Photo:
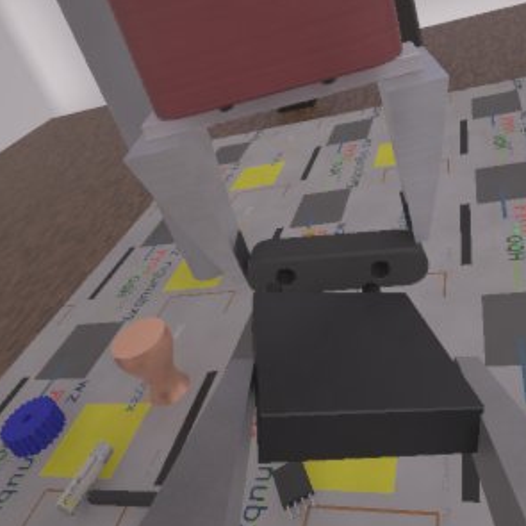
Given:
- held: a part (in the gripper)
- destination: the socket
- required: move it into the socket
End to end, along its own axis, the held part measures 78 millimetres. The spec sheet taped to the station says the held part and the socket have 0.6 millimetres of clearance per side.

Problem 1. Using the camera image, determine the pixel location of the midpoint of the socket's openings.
(332, 274)
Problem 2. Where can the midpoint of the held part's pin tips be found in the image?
(322, 289)
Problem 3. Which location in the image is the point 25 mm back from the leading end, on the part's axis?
(333, 322)
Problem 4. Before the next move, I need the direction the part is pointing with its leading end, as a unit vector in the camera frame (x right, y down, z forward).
[-0.13, -0.25, 0.96]
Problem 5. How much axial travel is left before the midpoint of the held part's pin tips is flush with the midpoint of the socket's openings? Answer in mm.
7 mm
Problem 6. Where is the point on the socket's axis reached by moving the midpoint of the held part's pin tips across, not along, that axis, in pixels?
(333, 283)
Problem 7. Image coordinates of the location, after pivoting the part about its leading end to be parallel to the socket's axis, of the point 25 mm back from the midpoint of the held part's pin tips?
(324, 331)
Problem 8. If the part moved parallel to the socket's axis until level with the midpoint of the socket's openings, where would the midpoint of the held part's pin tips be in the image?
(321, 280)
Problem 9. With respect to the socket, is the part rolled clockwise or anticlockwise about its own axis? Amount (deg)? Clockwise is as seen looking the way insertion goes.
9 degrees clockwise
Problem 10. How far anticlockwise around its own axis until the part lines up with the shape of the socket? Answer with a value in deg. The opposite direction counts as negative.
+9
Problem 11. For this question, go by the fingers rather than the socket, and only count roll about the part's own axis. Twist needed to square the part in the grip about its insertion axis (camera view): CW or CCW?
CCW
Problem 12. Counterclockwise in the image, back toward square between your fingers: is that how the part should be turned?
Yes
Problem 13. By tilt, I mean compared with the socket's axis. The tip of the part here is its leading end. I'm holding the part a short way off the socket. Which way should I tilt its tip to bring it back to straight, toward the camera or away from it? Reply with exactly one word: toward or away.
toward
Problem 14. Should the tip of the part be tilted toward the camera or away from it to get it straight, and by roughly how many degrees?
Toward the camera, 7°
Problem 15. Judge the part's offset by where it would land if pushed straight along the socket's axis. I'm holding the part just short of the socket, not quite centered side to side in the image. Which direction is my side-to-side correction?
Rightward.
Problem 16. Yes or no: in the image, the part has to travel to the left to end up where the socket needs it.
No
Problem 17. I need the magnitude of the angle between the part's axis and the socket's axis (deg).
10
